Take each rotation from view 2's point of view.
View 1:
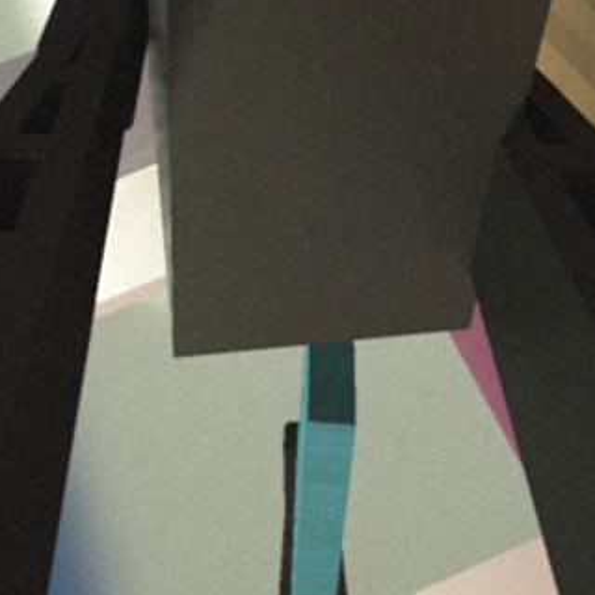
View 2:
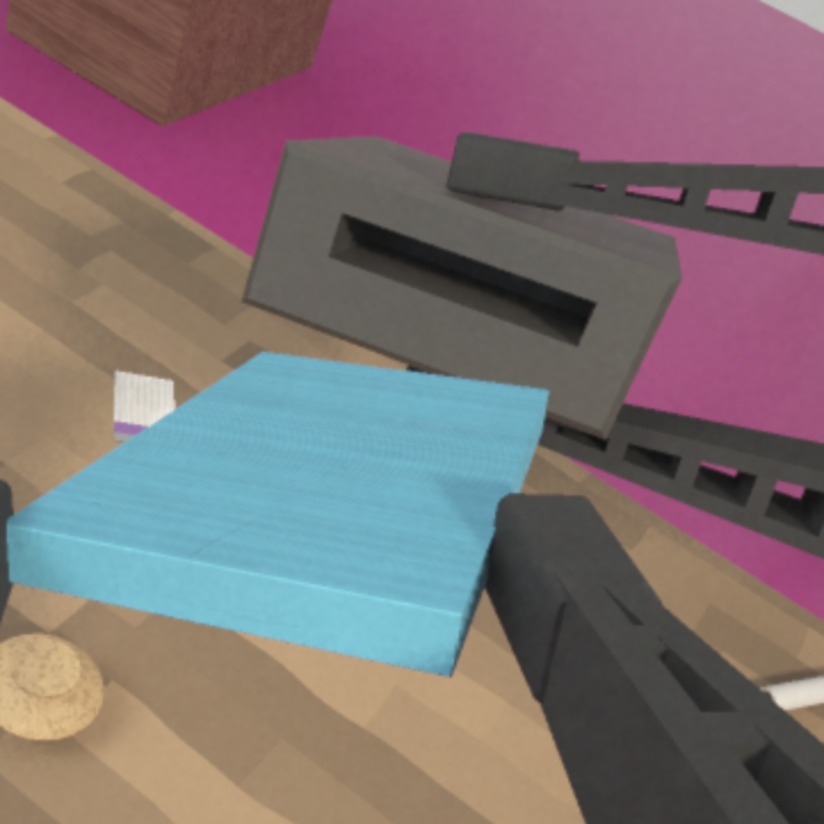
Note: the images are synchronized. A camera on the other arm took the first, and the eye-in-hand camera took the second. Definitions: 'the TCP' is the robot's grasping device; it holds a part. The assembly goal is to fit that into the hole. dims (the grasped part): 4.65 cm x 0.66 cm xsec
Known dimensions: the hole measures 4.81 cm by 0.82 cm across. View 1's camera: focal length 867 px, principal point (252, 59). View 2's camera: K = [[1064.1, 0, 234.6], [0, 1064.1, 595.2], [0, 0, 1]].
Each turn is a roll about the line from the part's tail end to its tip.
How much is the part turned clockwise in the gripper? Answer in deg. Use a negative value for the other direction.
0
